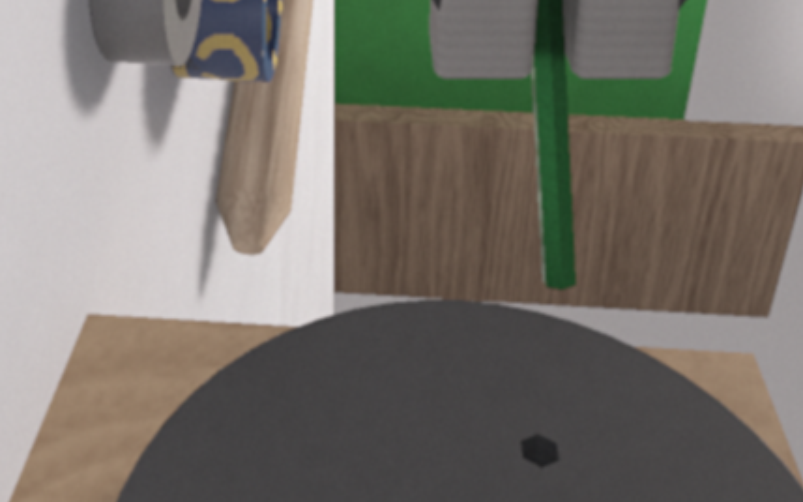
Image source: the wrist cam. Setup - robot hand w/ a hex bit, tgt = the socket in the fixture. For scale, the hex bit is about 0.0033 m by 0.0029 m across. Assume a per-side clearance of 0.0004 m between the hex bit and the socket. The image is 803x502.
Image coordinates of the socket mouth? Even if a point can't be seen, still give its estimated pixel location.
[539, 450]

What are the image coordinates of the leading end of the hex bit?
[559, 283]

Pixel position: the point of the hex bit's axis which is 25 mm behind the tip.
[546, 24]

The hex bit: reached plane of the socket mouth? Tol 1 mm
No

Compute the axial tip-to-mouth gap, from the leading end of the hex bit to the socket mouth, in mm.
20.1 mm

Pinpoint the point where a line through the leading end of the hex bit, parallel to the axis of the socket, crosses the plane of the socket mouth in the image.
[541, 440]

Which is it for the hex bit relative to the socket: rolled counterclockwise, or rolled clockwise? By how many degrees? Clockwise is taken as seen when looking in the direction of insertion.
Counterclockwise, 3°

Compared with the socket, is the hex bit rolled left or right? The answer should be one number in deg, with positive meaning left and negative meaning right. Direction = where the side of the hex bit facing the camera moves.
-3

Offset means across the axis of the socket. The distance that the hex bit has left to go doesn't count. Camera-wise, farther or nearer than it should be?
Farther

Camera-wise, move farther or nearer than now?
Nearer

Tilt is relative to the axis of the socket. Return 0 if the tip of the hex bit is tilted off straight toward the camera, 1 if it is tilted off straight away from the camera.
0

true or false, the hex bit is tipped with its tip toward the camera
true

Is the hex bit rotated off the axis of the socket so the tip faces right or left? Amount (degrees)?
Right, 9°

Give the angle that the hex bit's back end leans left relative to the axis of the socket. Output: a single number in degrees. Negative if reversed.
+9
